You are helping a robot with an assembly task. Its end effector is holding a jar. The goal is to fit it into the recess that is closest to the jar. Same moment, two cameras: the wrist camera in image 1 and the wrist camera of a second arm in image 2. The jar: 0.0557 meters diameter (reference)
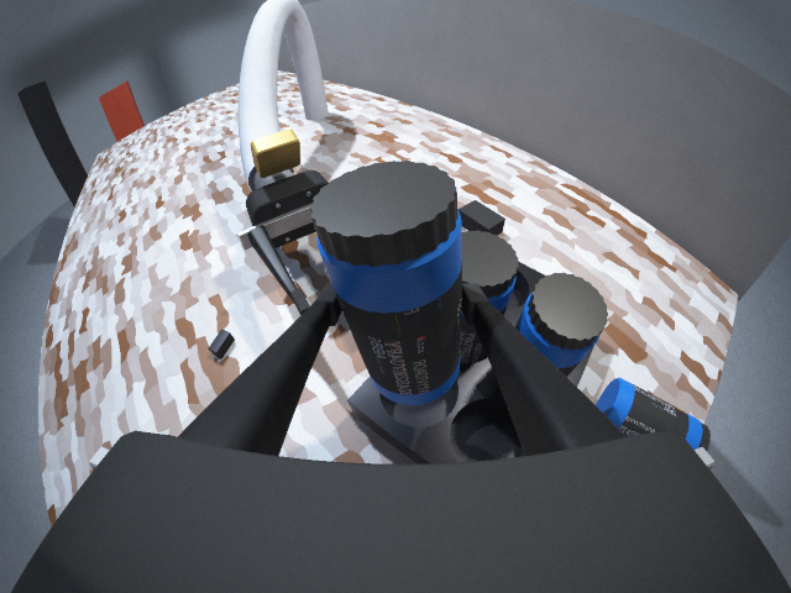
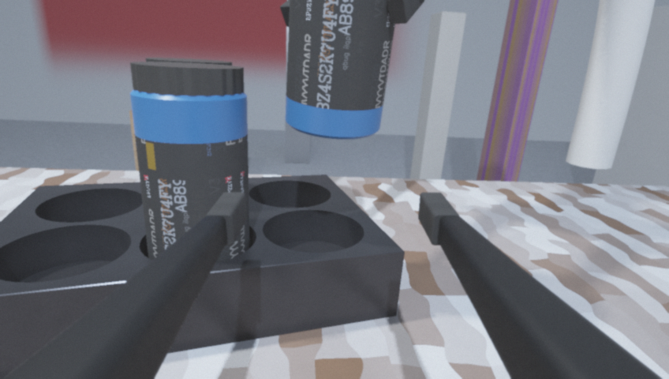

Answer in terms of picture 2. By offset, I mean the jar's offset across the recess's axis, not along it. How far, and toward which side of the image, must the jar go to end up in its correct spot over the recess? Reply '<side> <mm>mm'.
left 8.3mm
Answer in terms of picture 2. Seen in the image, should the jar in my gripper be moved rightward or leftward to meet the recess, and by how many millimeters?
Leftward, 8.3 mm
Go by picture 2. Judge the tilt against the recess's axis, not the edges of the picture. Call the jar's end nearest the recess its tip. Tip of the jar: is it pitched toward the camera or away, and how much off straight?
Away, 6.2°
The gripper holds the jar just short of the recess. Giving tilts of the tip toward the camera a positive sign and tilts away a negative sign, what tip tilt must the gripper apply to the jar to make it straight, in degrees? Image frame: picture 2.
+6.2°
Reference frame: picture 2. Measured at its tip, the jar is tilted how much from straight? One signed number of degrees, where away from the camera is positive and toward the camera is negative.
+6.2°
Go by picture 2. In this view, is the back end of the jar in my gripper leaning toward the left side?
No
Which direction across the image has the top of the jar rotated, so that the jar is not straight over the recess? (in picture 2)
Right
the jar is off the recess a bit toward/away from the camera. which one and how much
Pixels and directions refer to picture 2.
away, 5.9 mm
